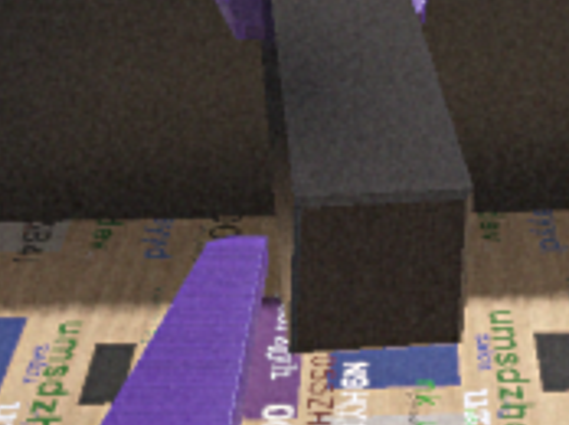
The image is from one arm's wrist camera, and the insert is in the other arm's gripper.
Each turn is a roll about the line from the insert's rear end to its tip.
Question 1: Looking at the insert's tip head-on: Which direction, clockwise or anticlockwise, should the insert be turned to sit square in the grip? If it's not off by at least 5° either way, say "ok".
ok
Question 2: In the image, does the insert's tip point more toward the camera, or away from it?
Toward
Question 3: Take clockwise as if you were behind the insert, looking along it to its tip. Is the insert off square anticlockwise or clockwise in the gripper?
Anticlockwise
